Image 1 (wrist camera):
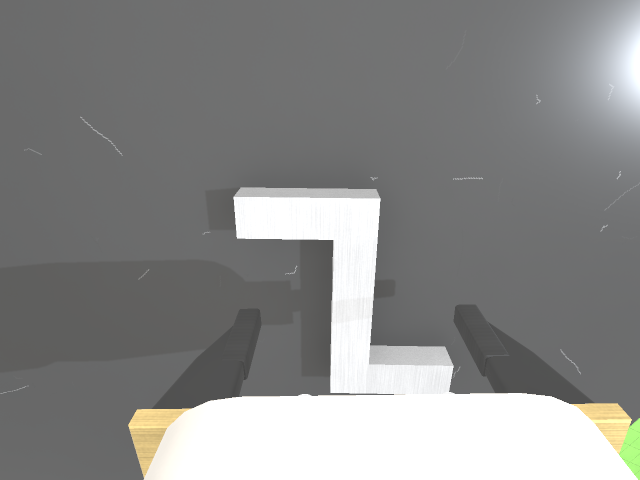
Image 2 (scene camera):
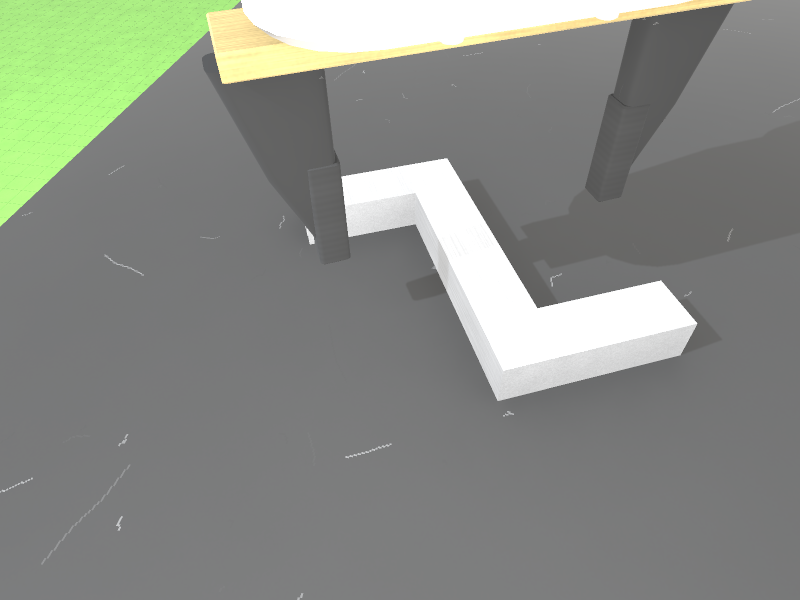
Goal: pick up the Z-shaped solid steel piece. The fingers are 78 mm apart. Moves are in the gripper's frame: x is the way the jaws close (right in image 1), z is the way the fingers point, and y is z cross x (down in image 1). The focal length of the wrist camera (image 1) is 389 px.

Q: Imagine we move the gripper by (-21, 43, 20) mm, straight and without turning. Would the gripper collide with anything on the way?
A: Yes.

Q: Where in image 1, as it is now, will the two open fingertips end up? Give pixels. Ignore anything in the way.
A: (233, 368) and (390, 365)
